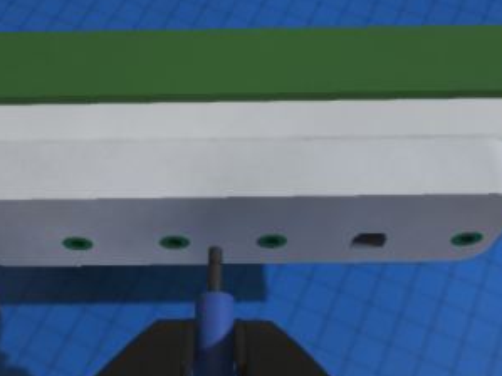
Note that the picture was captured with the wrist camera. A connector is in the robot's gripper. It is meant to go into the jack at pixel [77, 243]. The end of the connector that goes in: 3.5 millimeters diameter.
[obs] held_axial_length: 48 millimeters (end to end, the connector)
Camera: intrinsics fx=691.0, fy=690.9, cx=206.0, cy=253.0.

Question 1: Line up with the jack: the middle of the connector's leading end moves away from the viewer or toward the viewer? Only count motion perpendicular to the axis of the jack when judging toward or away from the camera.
Away
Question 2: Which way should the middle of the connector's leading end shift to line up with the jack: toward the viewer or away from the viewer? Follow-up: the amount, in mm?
Away, 14.0 mm
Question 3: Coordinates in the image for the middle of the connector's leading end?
(215,248)
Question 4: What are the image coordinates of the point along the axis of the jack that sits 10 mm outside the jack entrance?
(75,277)
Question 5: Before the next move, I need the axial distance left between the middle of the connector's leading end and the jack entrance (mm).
6.6 mm
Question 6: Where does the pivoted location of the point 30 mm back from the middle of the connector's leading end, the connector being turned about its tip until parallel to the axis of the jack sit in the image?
(216,364)
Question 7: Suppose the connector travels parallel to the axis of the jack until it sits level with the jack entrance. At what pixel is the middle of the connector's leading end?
(214,224)
